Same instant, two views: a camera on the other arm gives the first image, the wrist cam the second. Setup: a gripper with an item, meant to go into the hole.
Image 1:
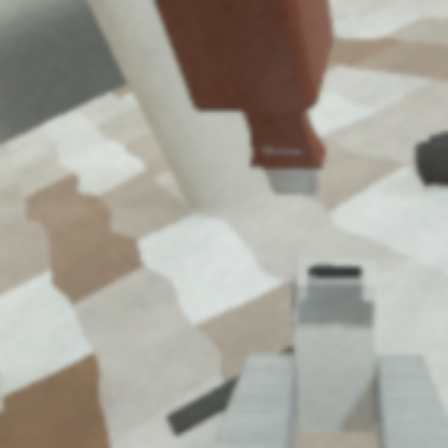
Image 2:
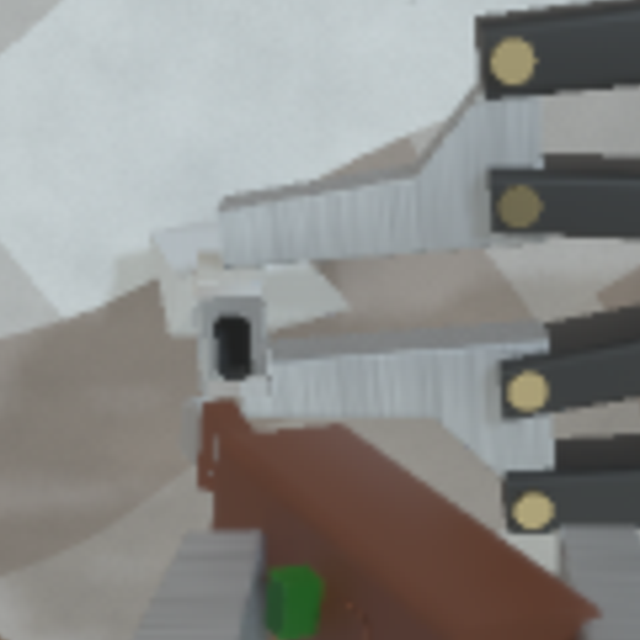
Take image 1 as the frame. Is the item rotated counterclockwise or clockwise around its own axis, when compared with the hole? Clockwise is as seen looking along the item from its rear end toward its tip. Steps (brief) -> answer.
Across its tip, its midline runs from (271, 186) to (320, 187)
Matched to the hole, that would run from (271, 189) to (320, 185)
So it's rolled about 8° clockwise
Answer: clockwise
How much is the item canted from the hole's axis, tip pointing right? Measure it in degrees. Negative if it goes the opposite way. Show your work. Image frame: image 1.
Tip at (295, 187)
20 mm back along its center line: (261, 57)
If it were straight, that would be at (289, 20)
The difference has a component of 26.7 px left
At about 9.0 px/mm, that's 26.7 / 9.0 = 3.0 mm
Its rear end leans asin(3.0 / 20) = 9° that way, so its tip points right
Answer: +9
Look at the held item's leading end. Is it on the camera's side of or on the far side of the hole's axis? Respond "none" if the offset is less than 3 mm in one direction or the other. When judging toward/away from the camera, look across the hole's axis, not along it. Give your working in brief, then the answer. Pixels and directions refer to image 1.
Image 1: tip at (295, 187), hole at (335, 271)
Image 2: tip at (193, 425), hole at (233, 347)
Let g be the gap along the axis, d the offset away from image 1's camera, and s the offset to the right in image 1
s ≈ -4.8 mm
In image 1 it looks 10.7 mm out along the axis: 0.89 g + 0.45 d + 0.01 s = 10.7
In image 2 it looks -4.4 mm across the axis (right is positive): -0.99 d - 0.12 s = -4.4
Solving: g = 9.5 mm, d = 5.0 mm
Answer: far side
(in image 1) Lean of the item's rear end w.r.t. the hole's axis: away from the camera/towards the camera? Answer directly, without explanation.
towards
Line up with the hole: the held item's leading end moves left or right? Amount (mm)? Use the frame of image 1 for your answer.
right, 4.8 mm
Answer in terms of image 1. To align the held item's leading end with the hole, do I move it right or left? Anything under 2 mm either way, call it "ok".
right
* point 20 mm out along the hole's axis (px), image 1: (333, 116)
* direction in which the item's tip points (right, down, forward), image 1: [0.13, 0.50, 0.86]
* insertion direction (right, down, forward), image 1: [0.00, 0.82, 0.57]
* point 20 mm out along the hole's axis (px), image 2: (236, 405)
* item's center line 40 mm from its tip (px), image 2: (406, 606)
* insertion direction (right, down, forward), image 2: [-0.13, -0.41, 0.90]
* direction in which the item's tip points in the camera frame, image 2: [-0.54, -0.44, 0.71]
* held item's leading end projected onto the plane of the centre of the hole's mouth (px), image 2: (194, 396)
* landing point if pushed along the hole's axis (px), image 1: (298, 255)
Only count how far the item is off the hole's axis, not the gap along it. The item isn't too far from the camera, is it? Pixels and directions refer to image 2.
Yes, it is.
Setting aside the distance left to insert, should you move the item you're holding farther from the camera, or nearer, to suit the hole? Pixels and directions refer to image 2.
Nearer
